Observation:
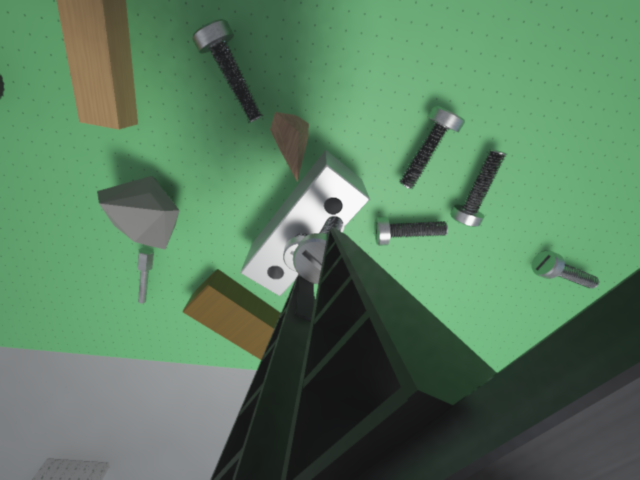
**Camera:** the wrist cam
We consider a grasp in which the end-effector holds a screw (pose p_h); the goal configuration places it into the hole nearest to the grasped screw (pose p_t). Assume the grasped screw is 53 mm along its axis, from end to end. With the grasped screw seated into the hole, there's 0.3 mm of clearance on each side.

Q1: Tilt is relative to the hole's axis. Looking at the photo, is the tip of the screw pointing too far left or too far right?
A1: It's pointing too far right.
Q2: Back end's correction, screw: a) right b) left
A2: a
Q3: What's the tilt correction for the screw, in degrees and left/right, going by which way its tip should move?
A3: 10° left
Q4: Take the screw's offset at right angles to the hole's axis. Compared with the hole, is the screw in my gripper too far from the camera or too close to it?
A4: It's too far from the camera.
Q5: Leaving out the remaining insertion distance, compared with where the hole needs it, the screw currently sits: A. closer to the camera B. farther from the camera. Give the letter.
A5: B
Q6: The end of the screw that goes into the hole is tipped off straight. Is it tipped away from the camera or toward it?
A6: away
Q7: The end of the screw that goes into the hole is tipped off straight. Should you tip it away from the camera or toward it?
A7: toward
